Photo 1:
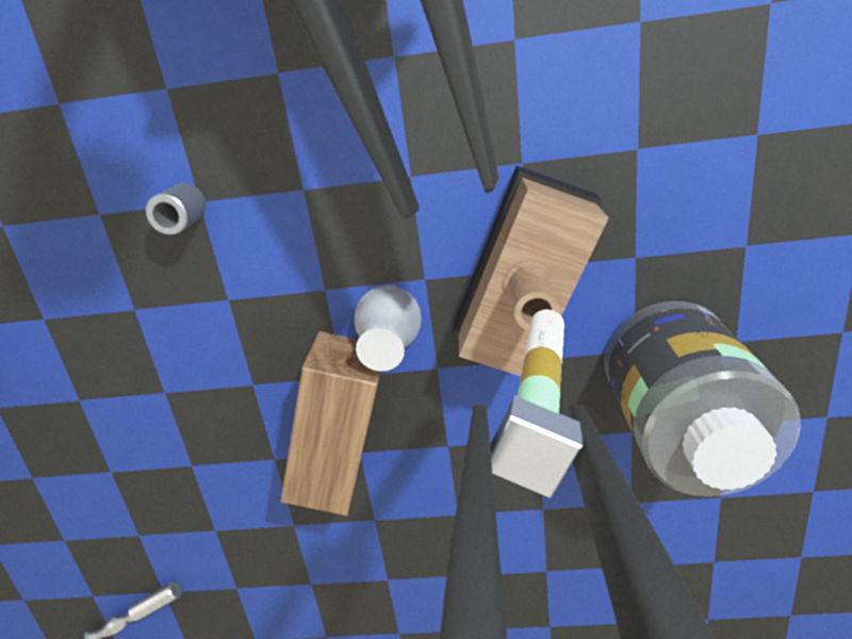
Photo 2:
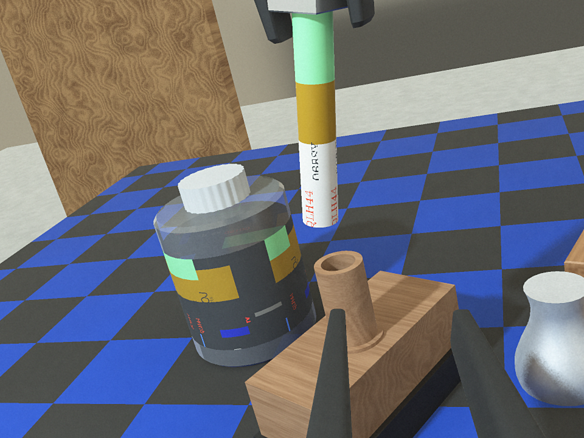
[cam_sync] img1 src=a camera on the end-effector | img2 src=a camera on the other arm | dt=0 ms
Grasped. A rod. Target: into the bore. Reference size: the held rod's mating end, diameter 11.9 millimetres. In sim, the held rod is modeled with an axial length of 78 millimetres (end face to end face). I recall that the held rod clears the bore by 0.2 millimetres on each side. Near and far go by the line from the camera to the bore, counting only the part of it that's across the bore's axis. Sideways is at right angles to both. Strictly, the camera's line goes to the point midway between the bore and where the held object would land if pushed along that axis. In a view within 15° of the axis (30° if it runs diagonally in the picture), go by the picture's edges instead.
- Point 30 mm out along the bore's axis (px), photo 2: (319, 182)
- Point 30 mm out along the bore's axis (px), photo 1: (547, 347)
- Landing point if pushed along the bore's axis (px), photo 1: (540, 305)
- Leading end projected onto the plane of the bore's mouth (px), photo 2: (331, 266)
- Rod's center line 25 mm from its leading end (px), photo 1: (543, 357)
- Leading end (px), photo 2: (320, 219)
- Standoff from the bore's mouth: 18 mm
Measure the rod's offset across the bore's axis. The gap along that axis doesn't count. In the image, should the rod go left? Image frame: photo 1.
Yes
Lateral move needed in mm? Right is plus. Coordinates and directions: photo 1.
-2 mm
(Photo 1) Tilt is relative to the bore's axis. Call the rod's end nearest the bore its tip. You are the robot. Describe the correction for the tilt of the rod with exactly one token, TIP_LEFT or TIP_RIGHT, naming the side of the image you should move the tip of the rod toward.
TIP_LEFT
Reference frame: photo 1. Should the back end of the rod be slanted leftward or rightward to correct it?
It should be slanted rightward.
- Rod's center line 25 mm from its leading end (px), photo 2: (317, 148)
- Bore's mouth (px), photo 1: (536, 312)
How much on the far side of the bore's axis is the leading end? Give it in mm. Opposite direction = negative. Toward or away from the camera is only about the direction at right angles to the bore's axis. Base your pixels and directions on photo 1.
-2
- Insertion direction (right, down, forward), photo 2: [0.23, 0.90, 0.36]
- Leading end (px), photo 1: (547, 324)
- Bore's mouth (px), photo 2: (338, 262)
